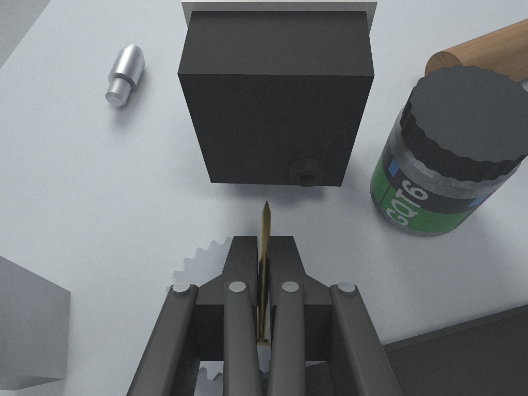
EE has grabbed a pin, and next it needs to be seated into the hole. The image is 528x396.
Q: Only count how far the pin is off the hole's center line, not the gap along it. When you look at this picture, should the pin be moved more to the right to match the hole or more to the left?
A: right
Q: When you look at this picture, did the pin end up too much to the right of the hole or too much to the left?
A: left
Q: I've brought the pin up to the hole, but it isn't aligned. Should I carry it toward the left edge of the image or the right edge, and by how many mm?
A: The right edge, 15.8 mm
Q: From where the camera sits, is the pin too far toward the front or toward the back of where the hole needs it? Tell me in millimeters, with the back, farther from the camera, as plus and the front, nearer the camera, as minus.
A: +5.1 mm
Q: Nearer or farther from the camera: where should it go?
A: nearer
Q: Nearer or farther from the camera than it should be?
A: farther
